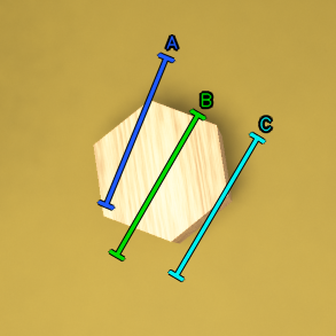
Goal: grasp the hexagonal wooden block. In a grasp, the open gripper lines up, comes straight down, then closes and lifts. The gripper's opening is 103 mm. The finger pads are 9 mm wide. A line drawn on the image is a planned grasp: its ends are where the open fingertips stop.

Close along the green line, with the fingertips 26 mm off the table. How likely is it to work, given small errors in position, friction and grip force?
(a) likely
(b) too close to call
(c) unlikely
a
